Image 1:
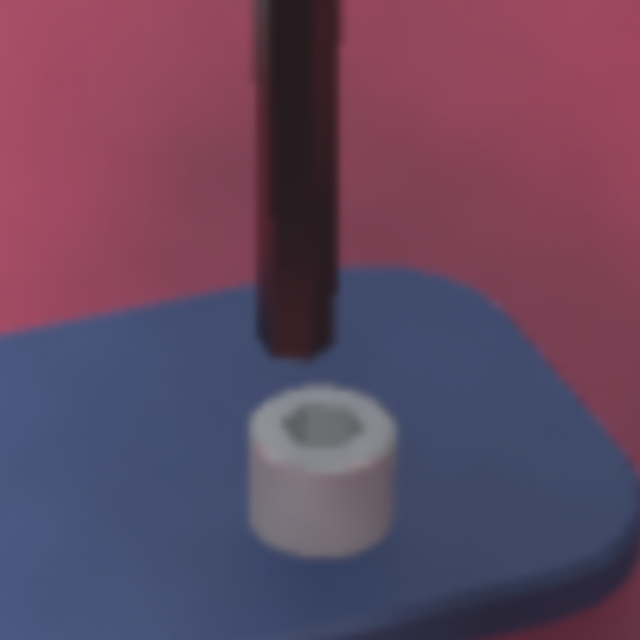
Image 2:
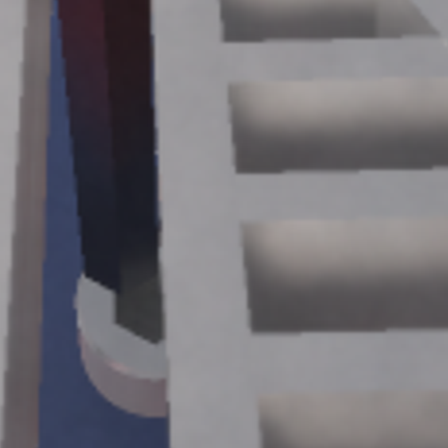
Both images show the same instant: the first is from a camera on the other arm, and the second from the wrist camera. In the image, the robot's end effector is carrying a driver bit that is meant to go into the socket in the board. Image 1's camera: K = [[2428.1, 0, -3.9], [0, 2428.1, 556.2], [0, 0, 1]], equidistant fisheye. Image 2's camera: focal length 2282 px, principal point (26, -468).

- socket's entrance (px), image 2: (152, 299)
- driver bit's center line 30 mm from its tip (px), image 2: (108, 59)
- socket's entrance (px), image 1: (322, 425)
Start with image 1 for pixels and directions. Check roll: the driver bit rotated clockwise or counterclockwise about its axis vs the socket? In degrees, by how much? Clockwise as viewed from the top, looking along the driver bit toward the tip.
0°
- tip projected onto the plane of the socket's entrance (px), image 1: (295, 430)
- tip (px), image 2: (121, 256)
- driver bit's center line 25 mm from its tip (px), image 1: (297, 34)
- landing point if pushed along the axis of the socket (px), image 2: (123, 298)
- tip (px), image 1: (296, 344)
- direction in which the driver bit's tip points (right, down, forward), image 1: [0.06, 0.79, 0.61]
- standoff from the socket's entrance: 7.7 mm
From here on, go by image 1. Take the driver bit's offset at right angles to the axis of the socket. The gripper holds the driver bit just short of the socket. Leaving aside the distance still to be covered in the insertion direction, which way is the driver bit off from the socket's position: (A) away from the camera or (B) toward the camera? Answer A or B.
B
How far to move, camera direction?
0.6 mm away from the camera.
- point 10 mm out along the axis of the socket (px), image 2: (150, 244)
